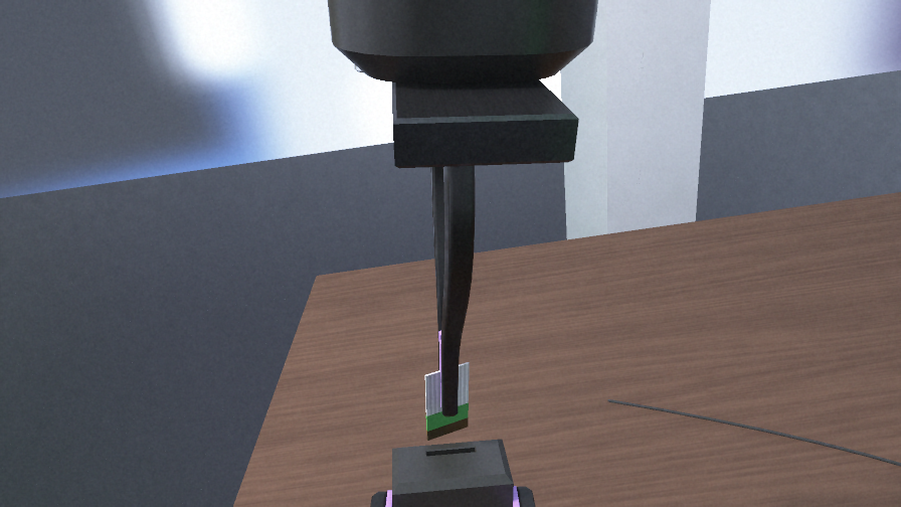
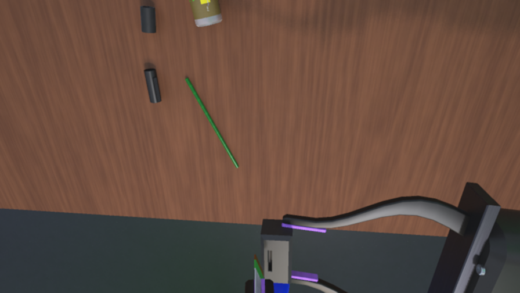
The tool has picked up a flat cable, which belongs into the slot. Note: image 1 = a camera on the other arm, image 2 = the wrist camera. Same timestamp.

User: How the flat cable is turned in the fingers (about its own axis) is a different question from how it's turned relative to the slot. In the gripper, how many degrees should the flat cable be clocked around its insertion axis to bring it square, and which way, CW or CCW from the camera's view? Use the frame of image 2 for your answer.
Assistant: 18.2° CW
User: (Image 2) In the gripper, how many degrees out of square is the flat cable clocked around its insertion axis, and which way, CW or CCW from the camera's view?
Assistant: 18.2° CCW
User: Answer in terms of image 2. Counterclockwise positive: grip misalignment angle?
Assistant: +18.2°
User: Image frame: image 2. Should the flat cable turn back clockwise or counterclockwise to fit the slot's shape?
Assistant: clockwise
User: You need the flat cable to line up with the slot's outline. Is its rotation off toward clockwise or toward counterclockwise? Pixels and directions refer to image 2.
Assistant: It's off toward counterclockwise.
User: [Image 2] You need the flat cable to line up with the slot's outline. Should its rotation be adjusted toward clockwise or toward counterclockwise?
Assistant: It should be adjusted toward clockwise.
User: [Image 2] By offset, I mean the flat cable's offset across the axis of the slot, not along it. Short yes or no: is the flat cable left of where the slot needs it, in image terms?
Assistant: Yes
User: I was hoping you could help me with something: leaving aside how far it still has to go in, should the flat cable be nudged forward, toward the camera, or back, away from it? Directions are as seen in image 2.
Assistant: forward
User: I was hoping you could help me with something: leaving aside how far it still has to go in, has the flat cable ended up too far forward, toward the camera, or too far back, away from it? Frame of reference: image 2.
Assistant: back
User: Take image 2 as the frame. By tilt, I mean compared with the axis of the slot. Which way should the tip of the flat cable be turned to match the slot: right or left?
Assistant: Right
